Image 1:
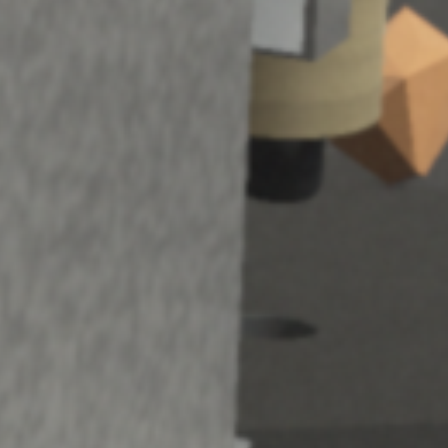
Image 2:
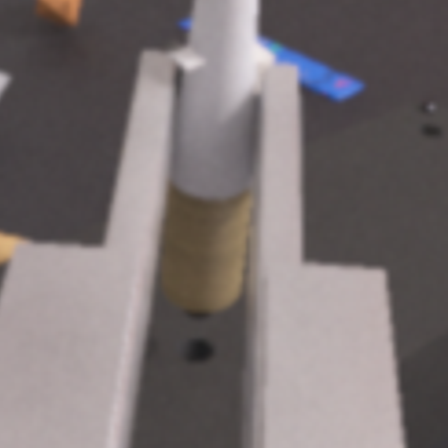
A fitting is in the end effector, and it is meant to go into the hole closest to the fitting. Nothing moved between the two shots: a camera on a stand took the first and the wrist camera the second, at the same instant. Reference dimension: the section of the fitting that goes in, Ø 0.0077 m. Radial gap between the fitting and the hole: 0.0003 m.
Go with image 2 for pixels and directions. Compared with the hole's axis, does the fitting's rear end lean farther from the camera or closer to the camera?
Closer

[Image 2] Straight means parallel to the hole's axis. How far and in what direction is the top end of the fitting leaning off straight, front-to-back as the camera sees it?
6.4° toward the camera

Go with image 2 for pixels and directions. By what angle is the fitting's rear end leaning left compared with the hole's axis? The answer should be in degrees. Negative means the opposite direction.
-1.2
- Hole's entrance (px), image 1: (269, 326)
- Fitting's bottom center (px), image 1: (278, 191)
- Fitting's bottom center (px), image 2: (199, 307)
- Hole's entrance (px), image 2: (196, 349)
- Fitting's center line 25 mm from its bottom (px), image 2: (206, 223)
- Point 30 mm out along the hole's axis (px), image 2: (202, 243)
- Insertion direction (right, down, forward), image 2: [-0.11, 0.84, 0.53]
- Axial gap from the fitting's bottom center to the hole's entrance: 12.3 mm
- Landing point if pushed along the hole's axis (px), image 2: (196, 349)
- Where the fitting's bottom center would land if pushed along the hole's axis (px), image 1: (270, 326)
